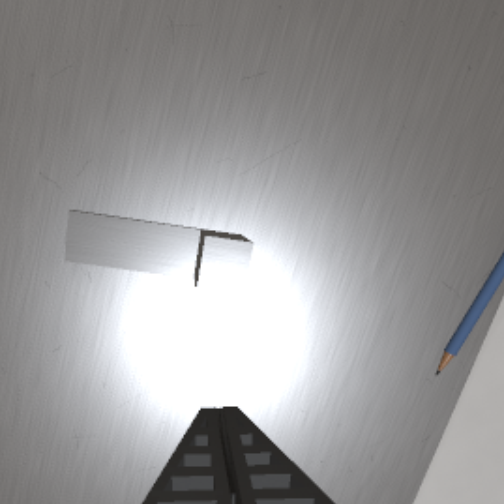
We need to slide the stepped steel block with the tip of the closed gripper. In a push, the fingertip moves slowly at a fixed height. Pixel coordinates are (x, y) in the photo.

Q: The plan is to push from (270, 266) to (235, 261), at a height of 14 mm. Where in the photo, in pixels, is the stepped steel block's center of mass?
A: (186, 254)

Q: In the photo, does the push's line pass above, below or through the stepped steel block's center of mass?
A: Through it

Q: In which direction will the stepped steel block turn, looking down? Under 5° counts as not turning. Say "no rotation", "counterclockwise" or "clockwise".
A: no rotation
